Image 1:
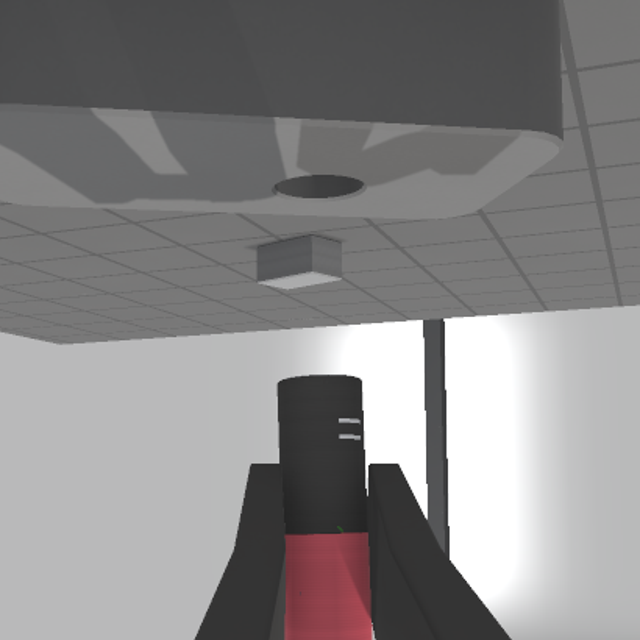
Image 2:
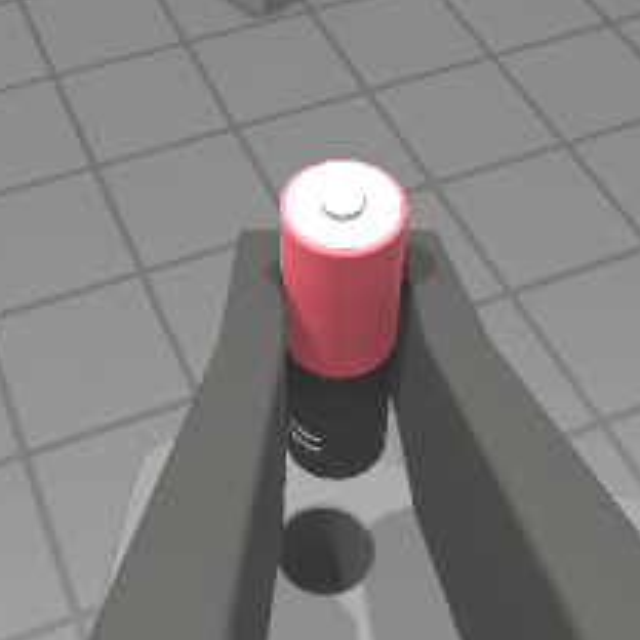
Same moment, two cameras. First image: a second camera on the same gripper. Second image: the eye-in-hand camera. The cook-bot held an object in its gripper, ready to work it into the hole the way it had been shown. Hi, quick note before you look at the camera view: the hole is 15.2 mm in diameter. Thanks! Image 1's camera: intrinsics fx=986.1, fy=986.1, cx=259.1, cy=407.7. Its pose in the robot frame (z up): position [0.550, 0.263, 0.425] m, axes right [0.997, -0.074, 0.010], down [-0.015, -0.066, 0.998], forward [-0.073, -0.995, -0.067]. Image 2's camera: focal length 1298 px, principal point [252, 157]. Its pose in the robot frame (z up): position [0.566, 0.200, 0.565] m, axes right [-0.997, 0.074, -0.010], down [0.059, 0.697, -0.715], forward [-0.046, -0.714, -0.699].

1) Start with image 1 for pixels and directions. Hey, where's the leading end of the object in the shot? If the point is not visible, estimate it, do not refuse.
[319, 380]

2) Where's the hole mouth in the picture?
[319, 189]

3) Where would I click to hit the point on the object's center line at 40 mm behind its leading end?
[327, 621]

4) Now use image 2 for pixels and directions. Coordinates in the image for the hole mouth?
[324, 548]

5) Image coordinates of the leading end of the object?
[334, 435]

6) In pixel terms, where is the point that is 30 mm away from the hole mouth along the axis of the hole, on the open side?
[330, 442]

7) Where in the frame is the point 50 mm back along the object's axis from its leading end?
[343, 204]

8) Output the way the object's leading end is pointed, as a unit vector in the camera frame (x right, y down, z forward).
[0.03, 0.68, 0.73]

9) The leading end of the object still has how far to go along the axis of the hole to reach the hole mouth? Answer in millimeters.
32.9 mm

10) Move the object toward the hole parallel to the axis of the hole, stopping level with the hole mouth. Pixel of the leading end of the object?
[327, 552]

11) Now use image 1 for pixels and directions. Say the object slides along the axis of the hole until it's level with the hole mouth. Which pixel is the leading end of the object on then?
[316, 187]

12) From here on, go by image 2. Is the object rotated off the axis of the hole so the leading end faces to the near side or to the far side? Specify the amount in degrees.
Far side, 3°
